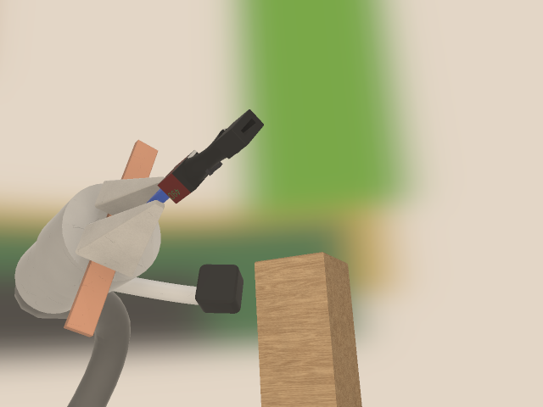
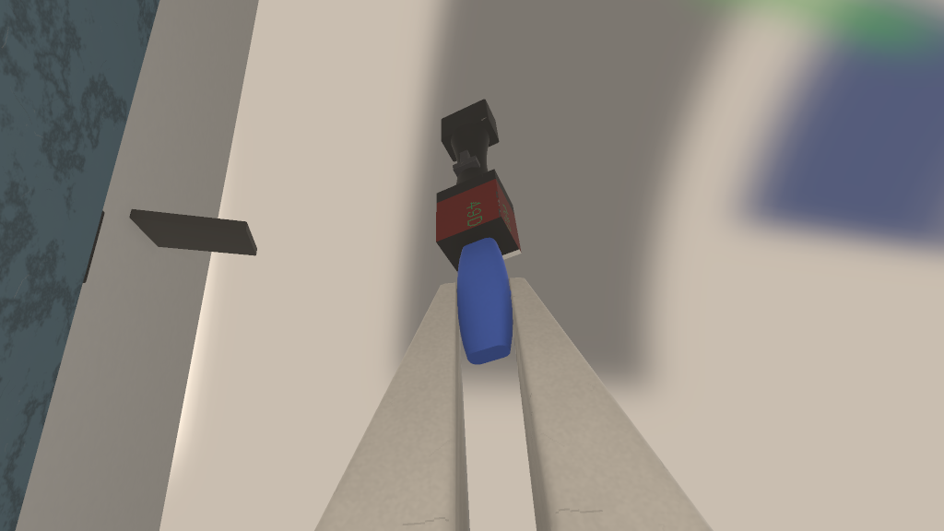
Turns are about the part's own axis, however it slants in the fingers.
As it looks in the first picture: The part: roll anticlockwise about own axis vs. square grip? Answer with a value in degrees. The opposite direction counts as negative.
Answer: -21

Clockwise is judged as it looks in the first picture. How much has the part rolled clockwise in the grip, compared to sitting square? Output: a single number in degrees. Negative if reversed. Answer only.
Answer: 21
